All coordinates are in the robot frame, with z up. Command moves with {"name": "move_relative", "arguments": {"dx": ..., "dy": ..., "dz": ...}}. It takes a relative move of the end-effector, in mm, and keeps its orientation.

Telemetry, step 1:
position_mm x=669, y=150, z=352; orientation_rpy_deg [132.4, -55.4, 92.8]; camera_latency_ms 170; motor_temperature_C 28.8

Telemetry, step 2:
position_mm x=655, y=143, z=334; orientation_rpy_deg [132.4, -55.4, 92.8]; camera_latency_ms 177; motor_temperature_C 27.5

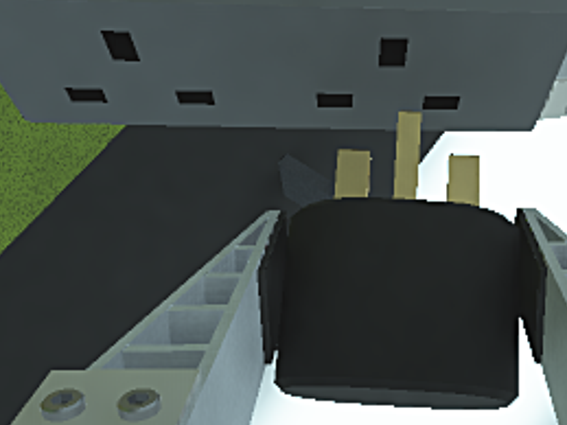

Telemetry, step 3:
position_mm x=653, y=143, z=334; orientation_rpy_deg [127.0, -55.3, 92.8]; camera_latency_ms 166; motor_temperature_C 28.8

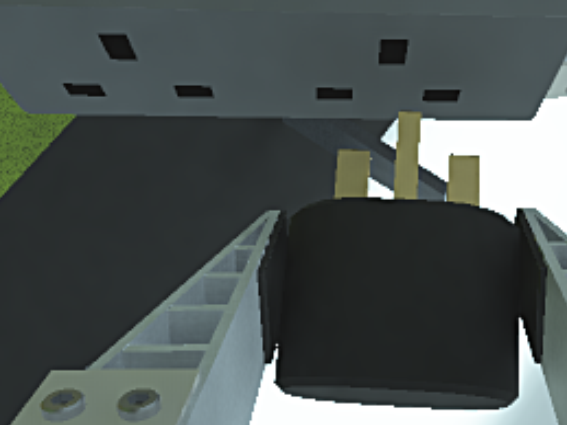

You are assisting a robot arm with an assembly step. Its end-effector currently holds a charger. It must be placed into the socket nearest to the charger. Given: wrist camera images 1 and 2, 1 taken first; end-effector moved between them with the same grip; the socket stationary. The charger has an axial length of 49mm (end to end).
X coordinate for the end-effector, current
653

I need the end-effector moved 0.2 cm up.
{"name": "move_relative", "arguments": {"dx": 0, "dy": 0, "dz": 2}}

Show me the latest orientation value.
[127.0, -55.3, 92.8]

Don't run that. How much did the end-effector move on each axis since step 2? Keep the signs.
x=-2, y=0, z=0
